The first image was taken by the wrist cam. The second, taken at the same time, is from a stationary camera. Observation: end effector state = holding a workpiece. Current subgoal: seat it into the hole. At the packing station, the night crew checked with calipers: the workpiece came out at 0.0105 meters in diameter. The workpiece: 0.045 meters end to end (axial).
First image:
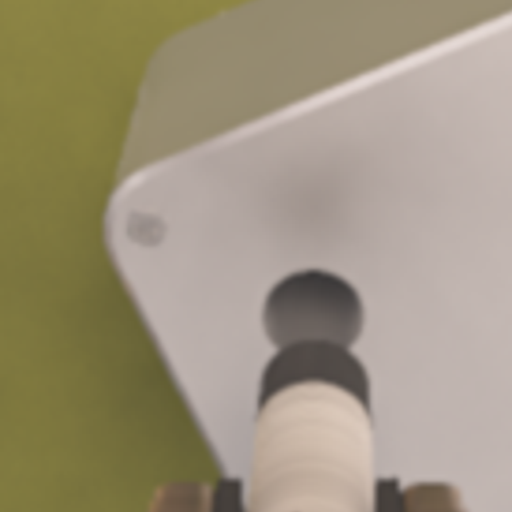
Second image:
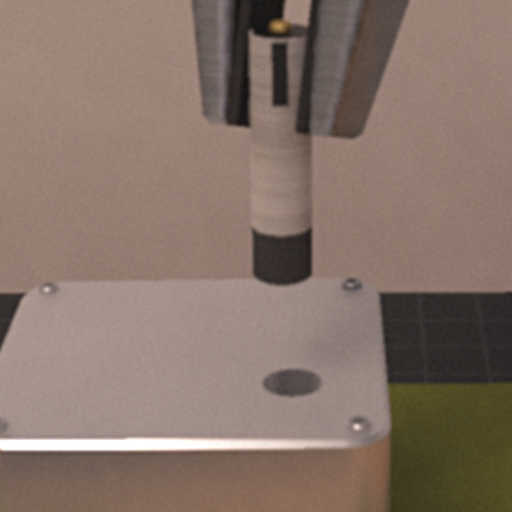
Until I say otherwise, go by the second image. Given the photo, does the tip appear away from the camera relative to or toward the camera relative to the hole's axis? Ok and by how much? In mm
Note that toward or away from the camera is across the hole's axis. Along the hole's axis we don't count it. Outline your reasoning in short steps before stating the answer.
The second image: tip at x=282, y=274, hole at x=292, y=382
The first image: tip at x=314, y=387, hole at x=313, y=316
Let g be the gap along the axis, d the offset away from the second image's camera, and s the offset to the right in the second image
s ≈ -1.3 mm
In the second image it looks 19.0 mm out along the axis: 0.88 g + 0.47 d = 19.0
In the first image it looks 6.7 mm out along the axis: 0.41 g + 0.83 d + 0.38 s = 6.7
Solving: g = 23.0 mm, d = -2.7 mm
=> 2.7 mm toward

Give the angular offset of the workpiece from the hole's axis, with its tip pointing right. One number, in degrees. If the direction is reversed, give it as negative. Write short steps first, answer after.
Tip at x=282, y=274
30 mm back along its center line: x=281, y=111
If it were straight, that would be at x=278, y=111
The difference has a component of 3.2 px right
At about 5.97 px/mm, that's 3.2 / 5.97 = 0.5 mm
Its tail end leans asin(0.5 / 30) = 1° that way, so its tip points left
=> -1
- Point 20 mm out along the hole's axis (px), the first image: x=313, y=401
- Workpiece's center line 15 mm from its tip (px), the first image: x=312, y=463
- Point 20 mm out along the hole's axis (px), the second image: x=290, y=283
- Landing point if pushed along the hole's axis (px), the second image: x=285, y=389
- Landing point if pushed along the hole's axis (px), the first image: x=314, y=292
